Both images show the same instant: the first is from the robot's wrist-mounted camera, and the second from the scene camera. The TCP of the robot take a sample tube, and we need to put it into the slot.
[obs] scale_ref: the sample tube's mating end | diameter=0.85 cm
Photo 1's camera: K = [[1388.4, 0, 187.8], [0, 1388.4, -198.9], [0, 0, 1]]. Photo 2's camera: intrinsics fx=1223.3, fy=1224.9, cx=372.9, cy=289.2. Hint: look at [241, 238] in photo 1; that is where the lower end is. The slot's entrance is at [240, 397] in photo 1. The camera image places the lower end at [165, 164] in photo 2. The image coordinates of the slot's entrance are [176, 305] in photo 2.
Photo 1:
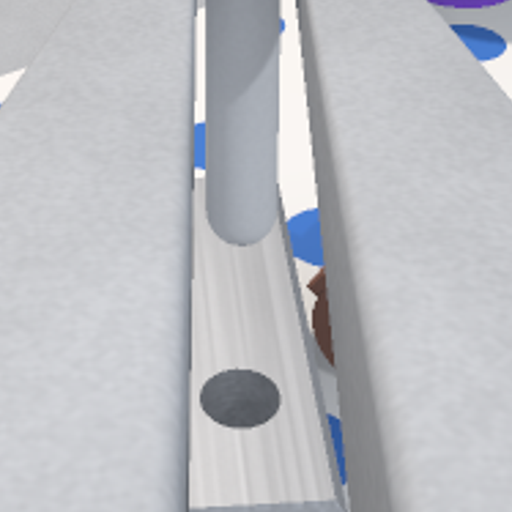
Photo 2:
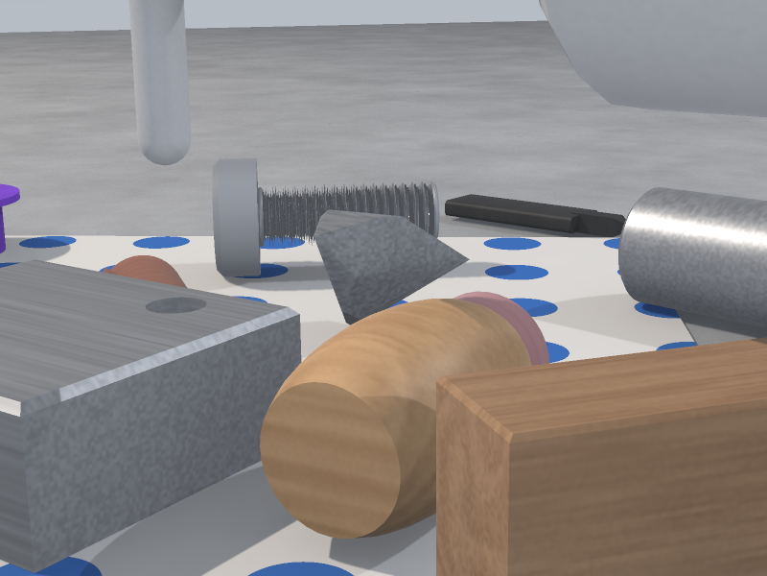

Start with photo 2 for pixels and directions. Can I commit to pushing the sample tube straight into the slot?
Yes. It's lined up and straight, so guide it straight in.
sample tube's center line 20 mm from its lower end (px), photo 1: [242, 91]
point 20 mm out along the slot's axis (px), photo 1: [241, 264]
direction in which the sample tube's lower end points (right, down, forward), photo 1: [0.01, 0.94, 0.33]
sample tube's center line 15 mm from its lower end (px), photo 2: [160, 70]
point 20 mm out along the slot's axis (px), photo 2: [169, 185]
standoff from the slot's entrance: 23.4 mm
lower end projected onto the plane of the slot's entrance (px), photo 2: [173, 304]
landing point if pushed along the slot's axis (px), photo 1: [240, 394]
